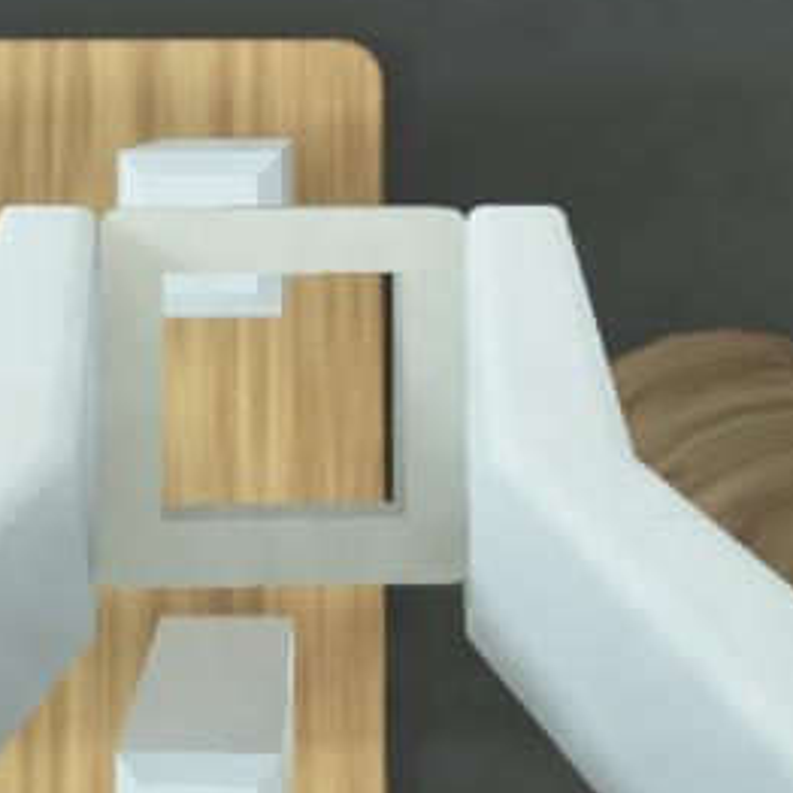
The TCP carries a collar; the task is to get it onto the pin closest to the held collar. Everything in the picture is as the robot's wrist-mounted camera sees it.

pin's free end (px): (198, 234)
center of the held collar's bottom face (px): (278, 385)
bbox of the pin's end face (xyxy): [139, 175, 256, 294]
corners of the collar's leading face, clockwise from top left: (101, 206), (452, 205), (456, 564), (98, 570)
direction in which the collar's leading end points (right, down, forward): [-0.07, 0.10, 0.99]
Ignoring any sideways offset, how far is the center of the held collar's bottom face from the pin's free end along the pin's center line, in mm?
Can't tell exactly from nearly end-on: probably 26 to 42 mm. A side view would help.
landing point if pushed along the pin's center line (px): (292, 312)
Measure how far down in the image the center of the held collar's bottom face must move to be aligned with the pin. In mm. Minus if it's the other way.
-6.0
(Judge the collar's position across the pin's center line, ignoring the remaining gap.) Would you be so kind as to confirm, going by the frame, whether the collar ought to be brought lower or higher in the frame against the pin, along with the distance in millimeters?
Higher, 6.0 mm
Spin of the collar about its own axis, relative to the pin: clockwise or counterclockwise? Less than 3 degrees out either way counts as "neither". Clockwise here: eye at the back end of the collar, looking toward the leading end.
neither
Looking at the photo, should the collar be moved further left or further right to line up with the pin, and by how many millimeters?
Further left, 7.4 mm
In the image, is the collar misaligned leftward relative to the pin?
No
